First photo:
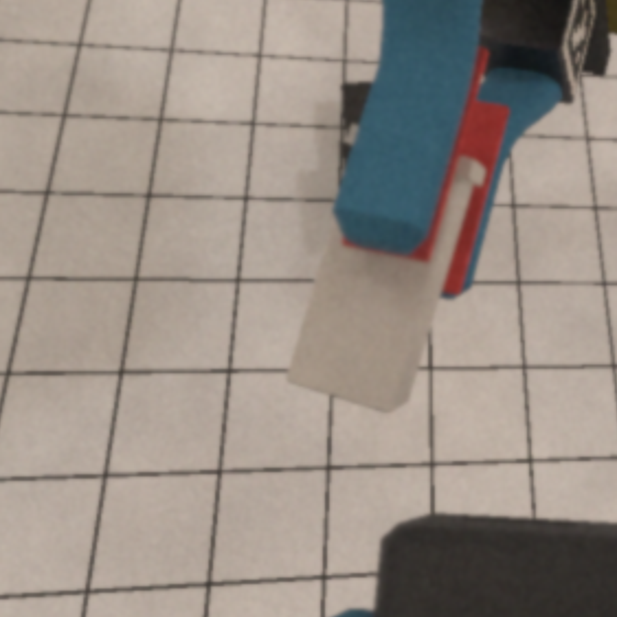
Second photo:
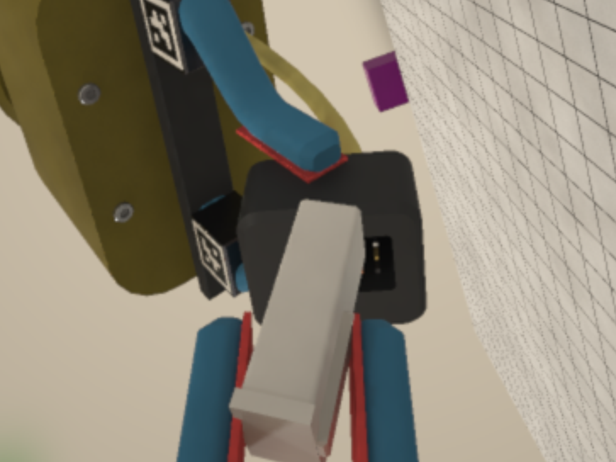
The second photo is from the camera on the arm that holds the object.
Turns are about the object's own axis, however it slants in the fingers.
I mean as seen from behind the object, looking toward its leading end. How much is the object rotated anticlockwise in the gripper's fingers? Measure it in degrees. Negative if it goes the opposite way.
8
